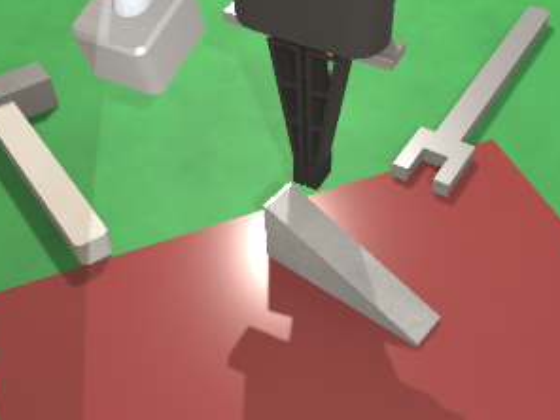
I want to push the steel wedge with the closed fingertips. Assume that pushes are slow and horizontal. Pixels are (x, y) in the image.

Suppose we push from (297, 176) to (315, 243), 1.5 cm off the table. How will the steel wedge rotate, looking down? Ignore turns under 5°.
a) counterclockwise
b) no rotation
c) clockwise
a
